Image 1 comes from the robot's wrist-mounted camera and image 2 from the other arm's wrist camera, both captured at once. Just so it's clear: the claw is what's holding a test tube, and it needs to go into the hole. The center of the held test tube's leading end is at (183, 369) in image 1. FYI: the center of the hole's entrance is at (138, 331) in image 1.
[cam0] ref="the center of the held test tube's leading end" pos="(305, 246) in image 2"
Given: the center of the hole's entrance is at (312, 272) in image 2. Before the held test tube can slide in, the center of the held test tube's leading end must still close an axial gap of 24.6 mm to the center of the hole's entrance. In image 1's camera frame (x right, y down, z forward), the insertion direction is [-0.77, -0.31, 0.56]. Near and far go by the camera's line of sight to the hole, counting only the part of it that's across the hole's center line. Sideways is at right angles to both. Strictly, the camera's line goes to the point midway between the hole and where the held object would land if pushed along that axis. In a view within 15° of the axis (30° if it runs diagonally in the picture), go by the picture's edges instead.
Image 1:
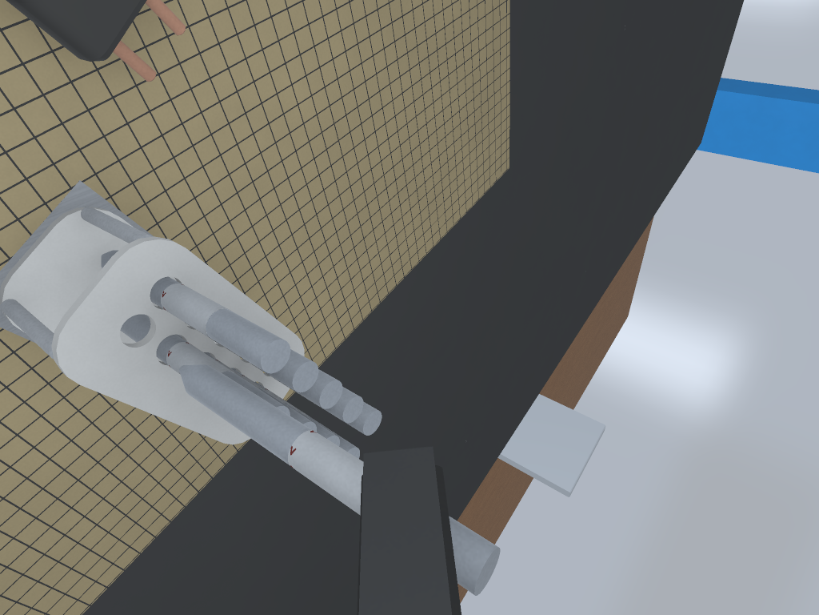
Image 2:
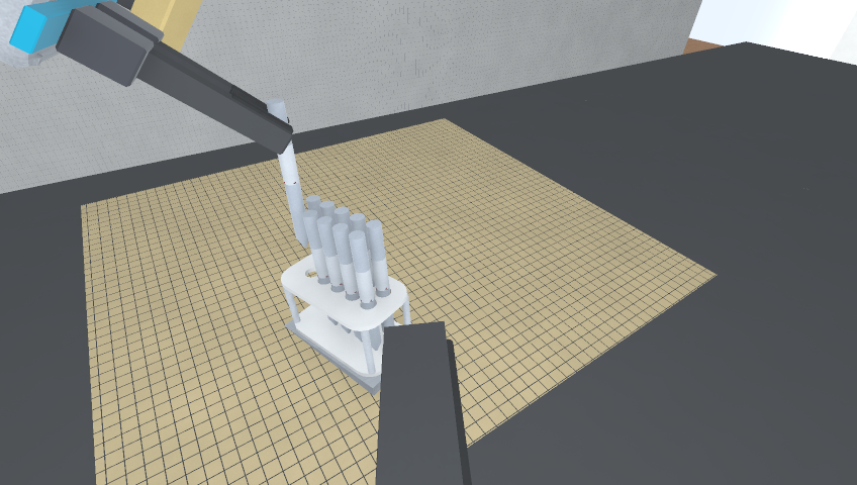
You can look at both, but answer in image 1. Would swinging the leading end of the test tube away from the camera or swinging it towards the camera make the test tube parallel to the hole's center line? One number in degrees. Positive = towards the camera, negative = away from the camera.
-2
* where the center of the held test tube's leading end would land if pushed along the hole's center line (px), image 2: (312, 274)
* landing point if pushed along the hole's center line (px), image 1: (140, 338)
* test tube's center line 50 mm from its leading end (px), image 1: (307, 451)
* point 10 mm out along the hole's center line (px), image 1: (154, 342)
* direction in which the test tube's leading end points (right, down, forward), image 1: [-0.80, -0.32, 0.52]
